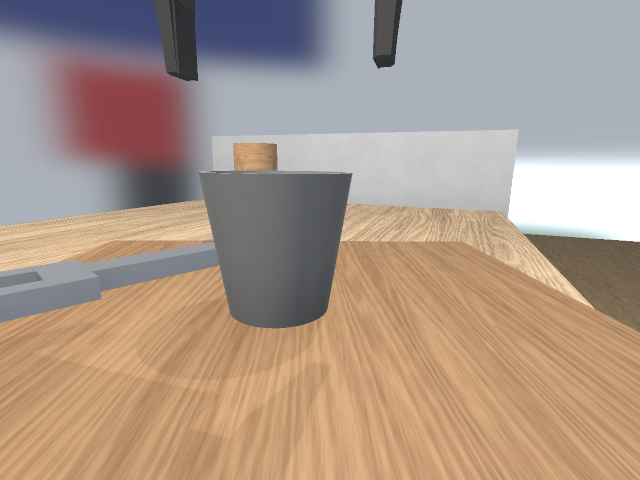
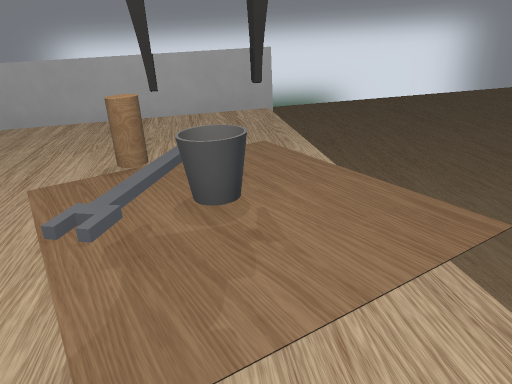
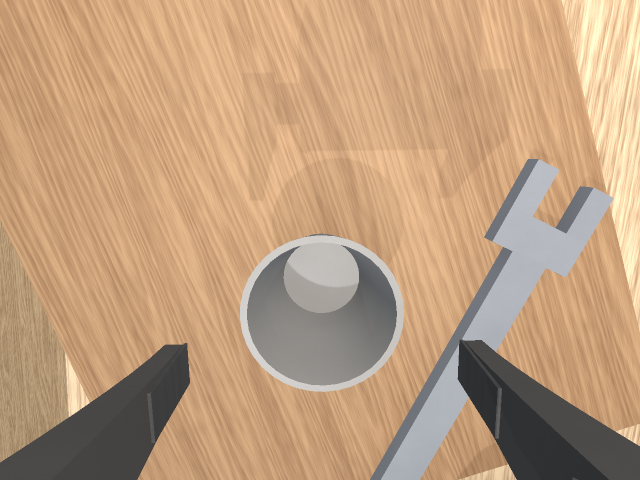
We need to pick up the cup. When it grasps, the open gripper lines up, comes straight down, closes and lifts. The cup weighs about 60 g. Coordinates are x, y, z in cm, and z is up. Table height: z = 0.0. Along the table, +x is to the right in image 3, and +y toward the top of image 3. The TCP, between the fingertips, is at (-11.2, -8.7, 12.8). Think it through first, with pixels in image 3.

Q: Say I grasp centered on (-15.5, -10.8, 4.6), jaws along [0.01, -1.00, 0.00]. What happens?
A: Open fingertips: (244, 243) and (251, 412)
Their height above the table: 4.6 cm
Way in: clear.
The fingers overlap it by 3.1 cm from their tips.
They only catch its edge, so the first finger pushes it aside.
Answer: A finger catches its edge, and pushes it aside.
